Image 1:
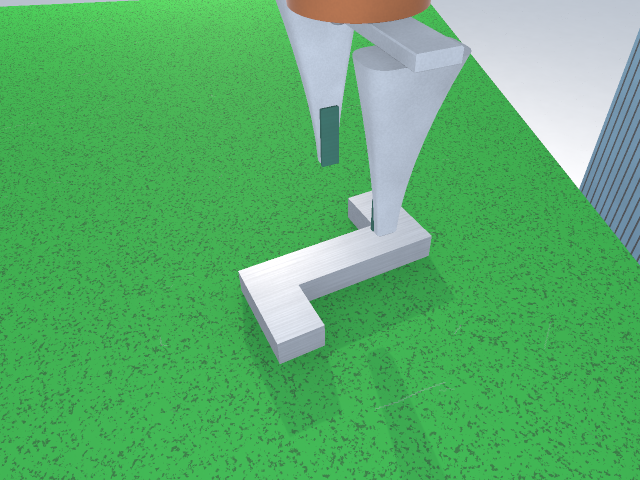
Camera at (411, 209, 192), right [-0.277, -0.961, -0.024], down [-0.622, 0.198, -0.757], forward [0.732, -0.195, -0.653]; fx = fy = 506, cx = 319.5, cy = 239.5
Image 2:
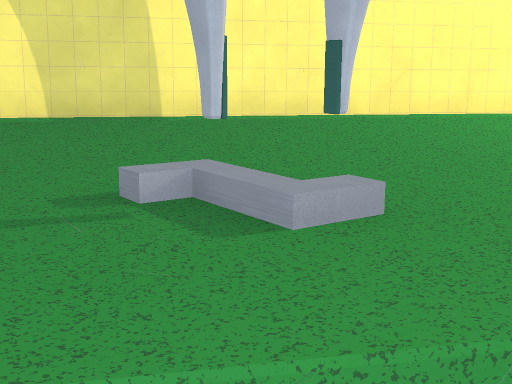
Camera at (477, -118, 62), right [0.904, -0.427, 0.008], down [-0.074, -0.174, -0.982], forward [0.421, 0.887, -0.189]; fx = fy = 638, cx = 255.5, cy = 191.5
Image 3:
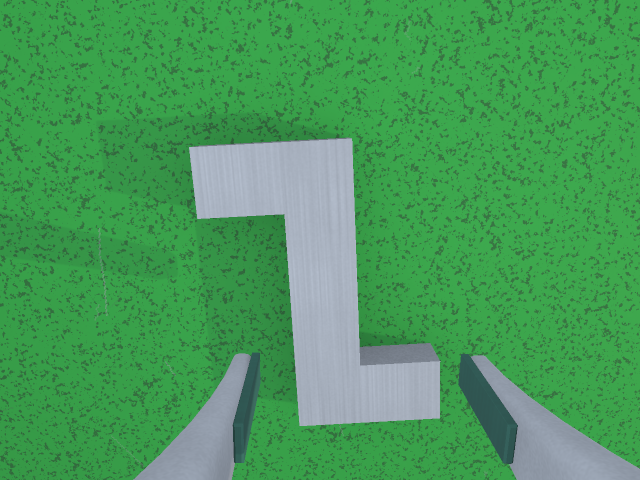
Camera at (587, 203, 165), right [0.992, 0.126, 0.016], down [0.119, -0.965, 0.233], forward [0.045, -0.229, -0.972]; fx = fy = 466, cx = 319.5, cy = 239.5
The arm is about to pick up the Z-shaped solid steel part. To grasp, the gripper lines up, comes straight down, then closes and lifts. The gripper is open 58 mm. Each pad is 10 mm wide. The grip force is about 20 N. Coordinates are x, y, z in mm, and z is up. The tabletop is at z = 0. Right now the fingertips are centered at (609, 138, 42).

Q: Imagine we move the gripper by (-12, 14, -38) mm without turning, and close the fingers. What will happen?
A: It's held firmly, and lifts cleanly.
